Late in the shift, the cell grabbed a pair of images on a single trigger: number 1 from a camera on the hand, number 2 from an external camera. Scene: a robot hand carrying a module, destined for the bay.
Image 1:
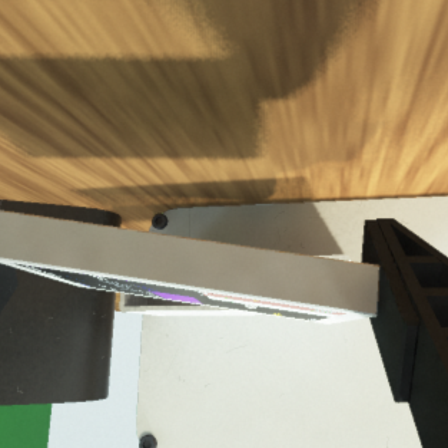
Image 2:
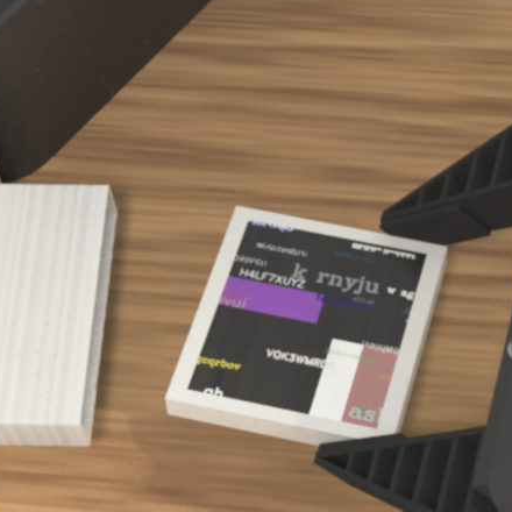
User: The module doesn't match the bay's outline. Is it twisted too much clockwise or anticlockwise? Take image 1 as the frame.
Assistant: clockwise

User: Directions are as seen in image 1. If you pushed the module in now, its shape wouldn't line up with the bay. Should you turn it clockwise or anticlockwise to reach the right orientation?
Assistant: Turn it anticlockwise.

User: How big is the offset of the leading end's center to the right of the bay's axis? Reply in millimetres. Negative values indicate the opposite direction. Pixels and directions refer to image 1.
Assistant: -0.3

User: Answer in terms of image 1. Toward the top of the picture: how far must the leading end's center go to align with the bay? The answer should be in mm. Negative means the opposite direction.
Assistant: 4.1

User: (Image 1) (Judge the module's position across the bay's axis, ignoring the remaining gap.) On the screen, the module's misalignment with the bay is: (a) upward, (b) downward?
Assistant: (b) downward

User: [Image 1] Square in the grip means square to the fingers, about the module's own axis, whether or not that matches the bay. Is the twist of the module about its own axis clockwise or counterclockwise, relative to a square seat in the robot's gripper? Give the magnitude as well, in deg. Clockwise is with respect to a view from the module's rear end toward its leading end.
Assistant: clockwise, 8.2°
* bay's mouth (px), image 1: (231, 283)
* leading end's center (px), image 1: (204, 289)
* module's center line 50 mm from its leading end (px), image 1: (185, 268)
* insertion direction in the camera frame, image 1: [0.20, 0.33, 0.92]
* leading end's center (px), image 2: (202, 306)
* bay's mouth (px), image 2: (99, 312)
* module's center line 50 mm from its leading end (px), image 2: (376, 341)
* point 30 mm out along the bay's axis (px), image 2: (205, 314)
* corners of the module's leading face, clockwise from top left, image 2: (235, 205), (237, 222), (167, 414), (164, 398)
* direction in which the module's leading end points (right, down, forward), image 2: [-0.97, -0.19, 0.15]
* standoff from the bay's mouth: 29.7 mm
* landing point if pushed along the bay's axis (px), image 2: (96, 305)
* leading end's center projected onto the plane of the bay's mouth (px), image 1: (230, 297)
